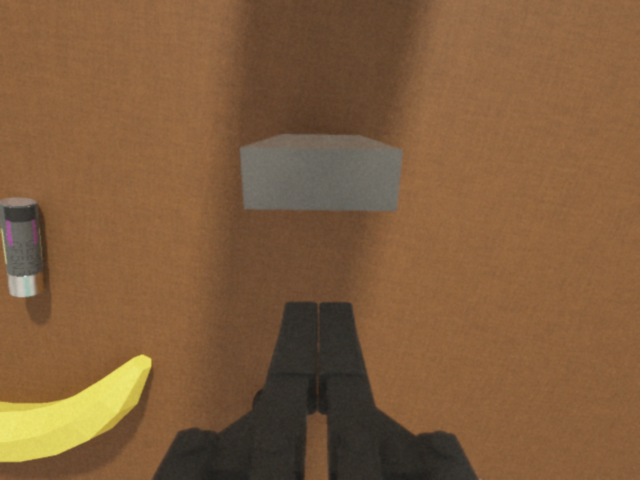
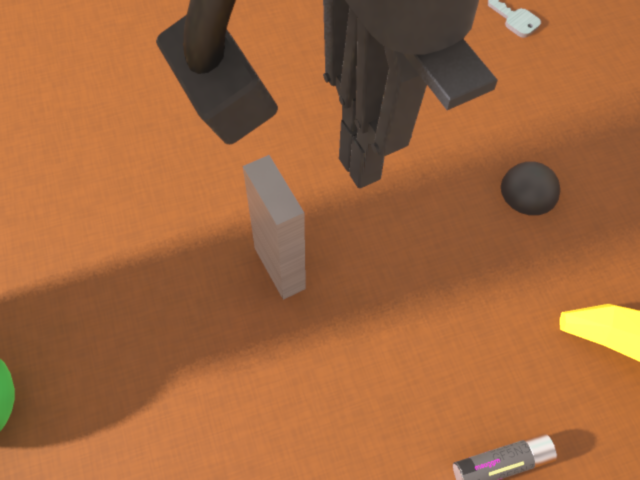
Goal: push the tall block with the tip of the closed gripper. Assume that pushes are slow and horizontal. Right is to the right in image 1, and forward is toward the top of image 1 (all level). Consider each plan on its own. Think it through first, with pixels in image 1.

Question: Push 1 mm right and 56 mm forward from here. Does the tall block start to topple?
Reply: Center of mass: (320, 160)
Path: (318, 319) to (320, 143)
The push is 71 mm up, and the edge of the base is 7 mm past the center of mass.
Tipping takes table friction over about 0.1, and most tables have more.
Answer: Yes.

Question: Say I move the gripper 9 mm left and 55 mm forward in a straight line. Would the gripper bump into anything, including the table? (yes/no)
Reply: Path of the gripper's tip: (318, 319) to (283, 147)
Height above the table: 71 mm to 71 mm
After 35 mm, a finger hits the tall block at (303, 195).
Answer: yes

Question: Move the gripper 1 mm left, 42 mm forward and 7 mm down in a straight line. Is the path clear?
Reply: Path of the gripper's tip: (318, 319) to (316, 188)
Height above the table: 71 mm to 64 mm
After 36 mm, a finger hits the tall block at (322, 191).
Answer: No.
